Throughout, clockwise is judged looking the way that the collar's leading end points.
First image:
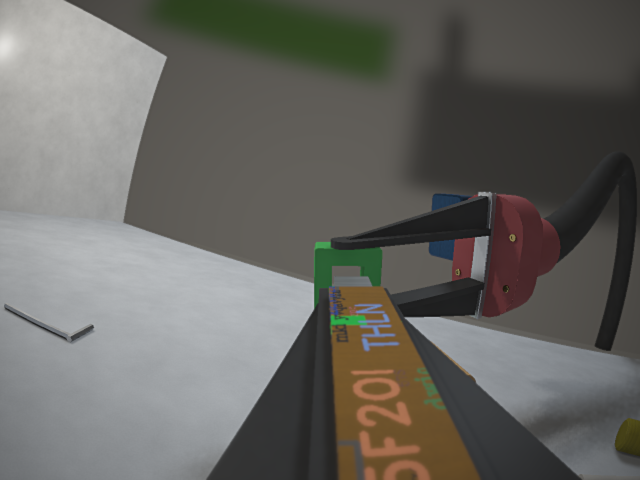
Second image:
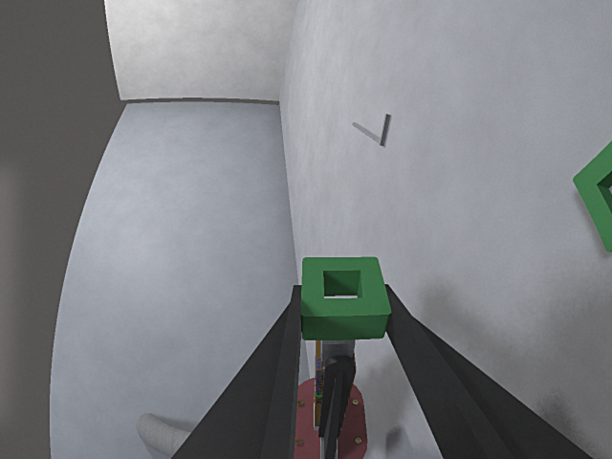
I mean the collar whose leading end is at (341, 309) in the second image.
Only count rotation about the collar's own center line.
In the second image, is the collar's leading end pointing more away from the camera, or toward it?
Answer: away
